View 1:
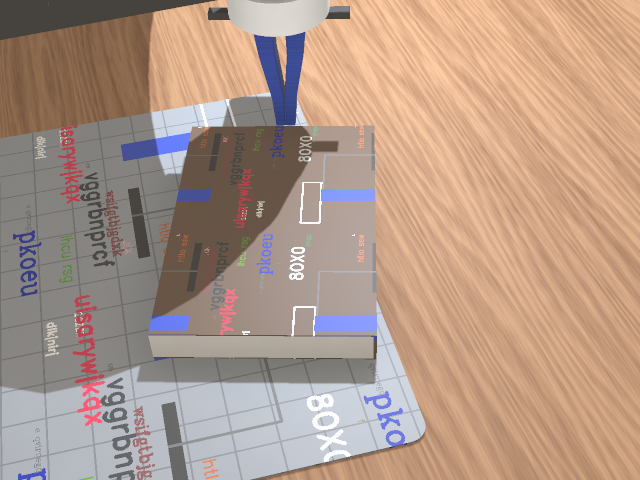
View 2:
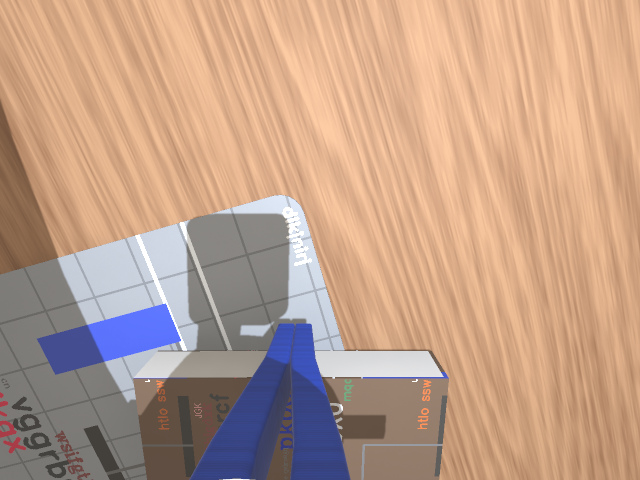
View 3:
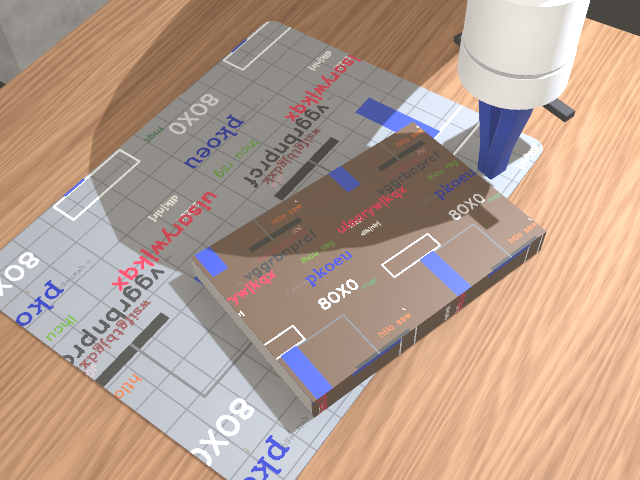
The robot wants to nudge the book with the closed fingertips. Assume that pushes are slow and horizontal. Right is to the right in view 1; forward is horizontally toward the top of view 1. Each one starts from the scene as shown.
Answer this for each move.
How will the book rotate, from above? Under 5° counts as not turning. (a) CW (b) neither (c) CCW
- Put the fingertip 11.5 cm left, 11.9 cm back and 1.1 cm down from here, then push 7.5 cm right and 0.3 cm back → b
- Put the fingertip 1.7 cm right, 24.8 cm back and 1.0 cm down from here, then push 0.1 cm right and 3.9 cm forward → b
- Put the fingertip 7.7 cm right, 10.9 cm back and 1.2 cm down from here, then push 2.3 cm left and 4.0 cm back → a
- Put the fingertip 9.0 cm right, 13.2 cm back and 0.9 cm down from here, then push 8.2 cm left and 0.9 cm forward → b
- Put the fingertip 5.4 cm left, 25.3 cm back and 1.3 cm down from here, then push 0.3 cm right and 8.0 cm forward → a
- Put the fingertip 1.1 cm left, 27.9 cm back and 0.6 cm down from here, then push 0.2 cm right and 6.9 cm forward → b
